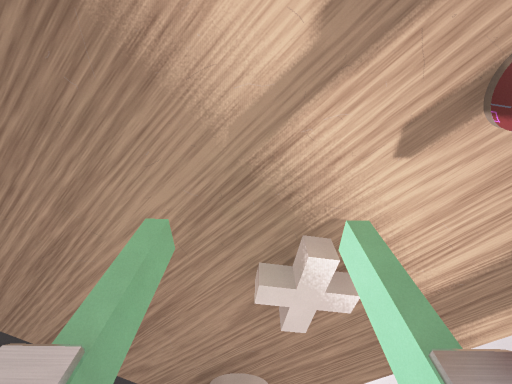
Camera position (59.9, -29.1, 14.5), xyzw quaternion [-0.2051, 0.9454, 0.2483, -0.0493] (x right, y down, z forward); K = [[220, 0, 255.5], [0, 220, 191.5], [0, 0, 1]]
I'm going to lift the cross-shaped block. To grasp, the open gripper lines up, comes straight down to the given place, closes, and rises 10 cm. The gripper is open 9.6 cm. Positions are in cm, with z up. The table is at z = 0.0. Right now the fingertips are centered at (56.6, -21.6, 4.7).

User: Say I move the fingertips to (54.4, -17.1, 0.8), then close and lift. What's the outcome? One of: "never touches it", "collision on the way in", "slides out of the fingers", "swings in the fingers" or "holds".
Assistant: collision on the way in

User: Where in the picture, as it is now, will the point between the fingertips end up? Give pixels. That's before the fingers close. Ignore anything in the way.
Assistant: (257, 249)

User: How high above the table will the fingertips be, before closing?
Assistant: 0.8 cm

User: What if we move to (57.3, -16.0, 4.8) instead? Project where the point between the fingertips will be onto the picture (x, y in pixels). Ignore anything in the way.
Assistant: (212, 289)

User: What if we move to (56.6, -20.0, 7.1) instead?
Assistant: (243, 286)

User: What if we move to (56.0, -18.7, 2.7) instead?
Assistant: (247, 246)

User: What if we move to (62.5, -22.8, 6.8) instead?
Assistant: (138, 199)

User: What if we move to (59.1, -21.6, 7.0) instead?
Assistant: (206, 246)
